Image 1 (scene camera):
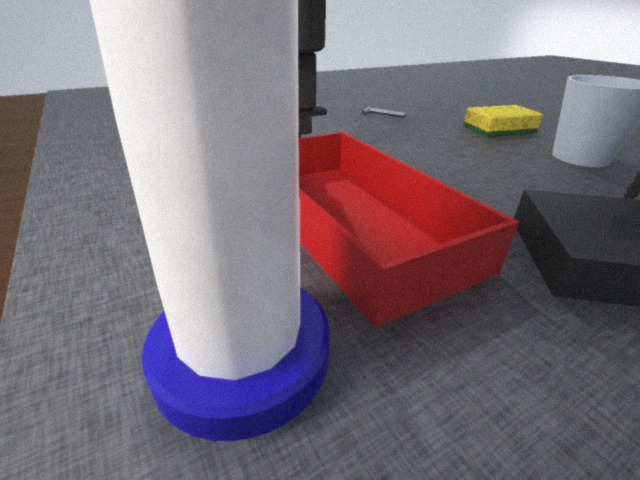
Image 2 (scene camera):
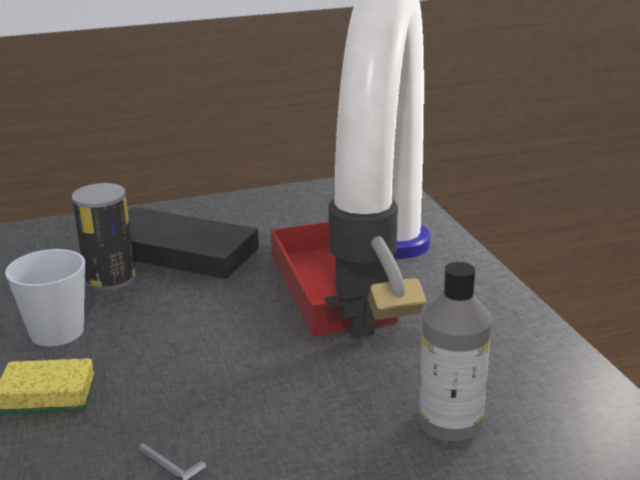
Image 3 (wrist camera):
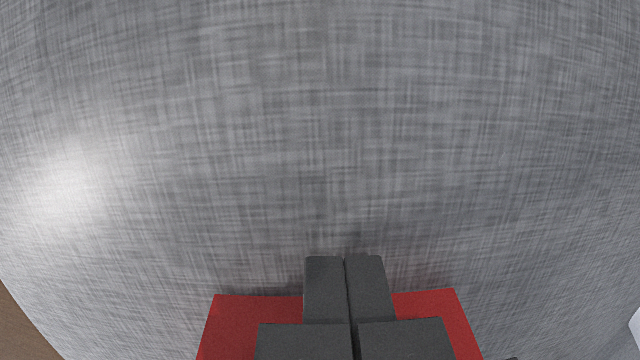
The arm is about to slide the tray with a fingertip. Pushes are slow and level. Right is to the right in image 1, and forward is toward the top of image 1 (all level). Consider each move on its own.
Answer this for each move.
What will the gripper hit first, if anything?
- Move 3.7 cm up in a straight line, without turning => Nothing
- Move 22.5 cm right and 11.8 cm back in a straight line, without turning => The tray
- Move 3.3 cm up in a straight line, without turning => Nothing
